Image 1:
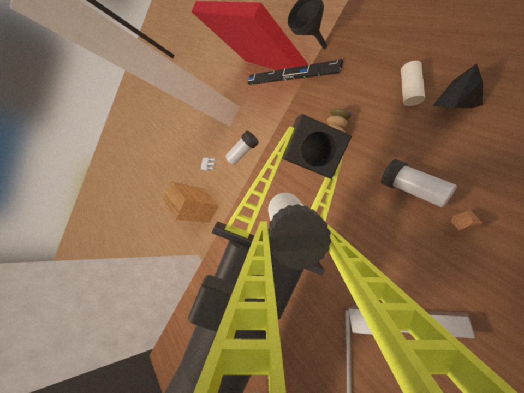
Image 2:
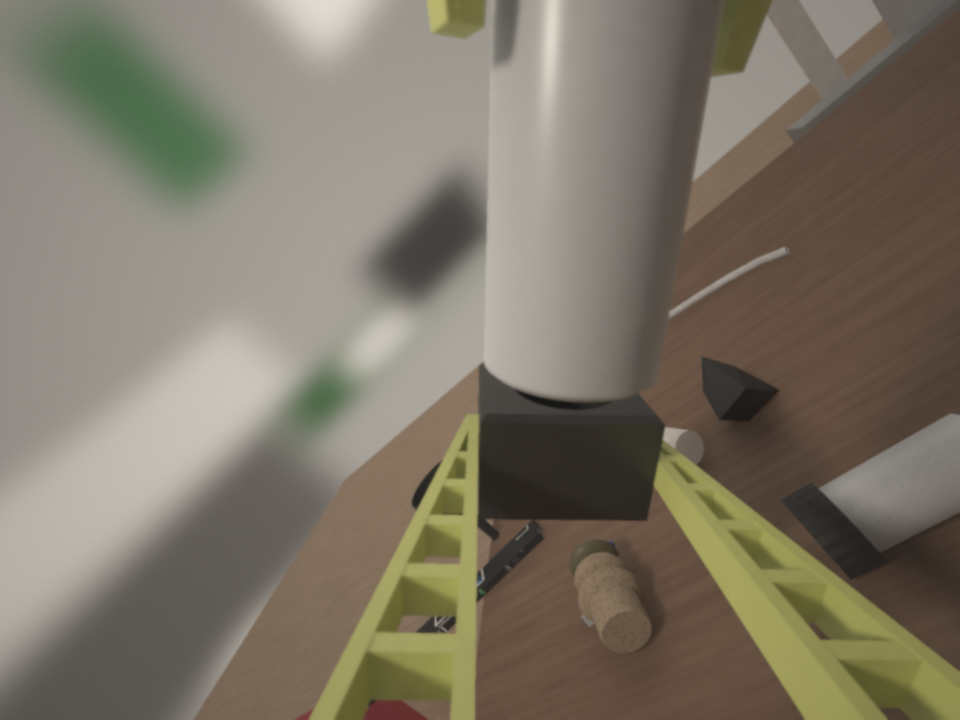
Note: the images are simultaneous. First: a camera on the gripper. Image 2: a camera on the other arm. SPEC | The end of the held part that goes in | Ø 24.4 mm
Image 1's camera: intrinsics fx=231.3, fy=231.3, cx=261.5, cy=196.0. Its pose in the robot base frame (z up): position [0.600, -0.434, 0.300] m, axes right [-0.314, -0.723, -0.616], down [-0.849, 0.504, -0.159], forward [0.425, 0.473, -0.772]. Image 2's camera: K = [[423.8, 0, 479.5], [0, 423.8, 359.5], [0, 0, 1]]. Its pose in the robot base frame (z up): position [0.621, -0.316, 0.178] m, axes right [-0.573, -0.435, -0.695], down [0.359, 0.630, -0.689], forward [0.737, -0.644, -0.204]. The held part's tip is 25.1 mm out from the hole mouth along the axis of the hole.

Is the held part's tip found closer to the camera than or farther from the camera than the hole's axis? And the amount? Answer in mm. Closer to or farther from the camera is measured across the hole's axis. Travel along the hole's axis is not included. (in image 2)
closer, 52 mm
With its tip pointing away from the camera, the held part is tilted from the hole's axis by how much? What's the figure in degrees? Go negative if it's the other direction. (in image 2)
0
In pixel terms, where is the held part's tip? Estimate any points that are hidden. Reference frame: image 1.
(284, 208)
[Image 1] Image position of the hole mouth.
(318, 149)
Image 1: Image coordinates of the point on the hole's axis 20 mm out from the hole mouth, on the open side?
(326, 149)
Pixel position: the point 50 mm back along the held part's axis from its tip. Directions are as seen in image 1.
(296, 233)
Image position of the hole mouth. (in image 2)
(563, 386)
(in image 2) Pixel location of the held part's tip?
(567, 369)
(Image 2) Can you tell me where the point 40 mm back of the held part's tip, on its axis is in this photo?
(599, 40)
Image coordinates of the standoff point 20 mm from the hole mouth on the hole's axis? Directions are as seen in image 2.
(570, 317)
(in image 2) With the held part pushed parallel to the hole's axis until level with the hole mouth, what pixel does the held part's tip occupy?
(553, 509)
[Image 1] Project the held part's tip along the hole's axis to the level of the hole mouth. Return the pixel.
(280, 200)
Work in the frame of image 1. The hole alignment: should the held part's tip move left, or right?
right
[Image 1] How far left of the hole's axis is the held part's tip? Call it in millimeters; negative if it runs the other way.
+30
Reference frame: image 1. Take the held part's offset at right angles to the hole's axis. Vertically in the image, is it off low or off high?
Low
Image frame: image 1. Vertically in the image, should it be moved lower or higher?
Higher
